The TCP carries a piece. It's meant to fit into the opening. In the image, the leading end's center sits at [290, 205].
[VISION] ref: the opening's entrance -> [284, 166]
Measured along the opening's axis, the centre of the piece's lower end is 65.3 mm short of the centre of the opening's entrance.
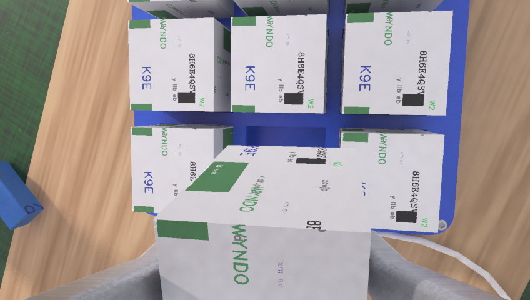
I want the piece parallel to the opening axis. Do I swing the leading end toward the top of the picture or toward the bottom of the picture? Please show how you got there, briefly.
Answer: Leading end at [290, 205]
30 mm back along its center line: [275, 258]
If it were straight, that would be at [275, 237]
The difference has a component of 22.1 px toward the bottom of the picture
At about 4.13 px/mm, that's 22.1 / 4.13 = 5.4 mm
Its back end leans asin(5.4 / 30) = 10° that way, so its leading end points toward the top of the picture
So: down
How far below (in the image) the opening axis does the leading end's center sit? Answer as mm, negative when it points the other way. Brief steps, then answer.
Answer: Leading end at [290, 205], opening at [284, 166]
Gap along the axis ≈ 65.3 mm
Pushed straight in, it lands at [305, 171]
Its miss has a component of 4.5 px toward the bottom of the picture
Scale that way ≈ 2.04 px/mm
Offset = 4.5 / 2.04 = 2.2 mm
So: 2.2
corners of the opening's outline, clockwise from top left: [245, 125], [325, 127], [323, 207], [244, 203]
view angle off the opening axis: 11 degrees
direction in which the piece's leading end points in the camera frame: [0.18, -0.28, 0.94]
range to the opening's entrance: 18.2 cm
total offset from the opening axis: 10.8 mm
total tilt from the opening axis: 10 degrees
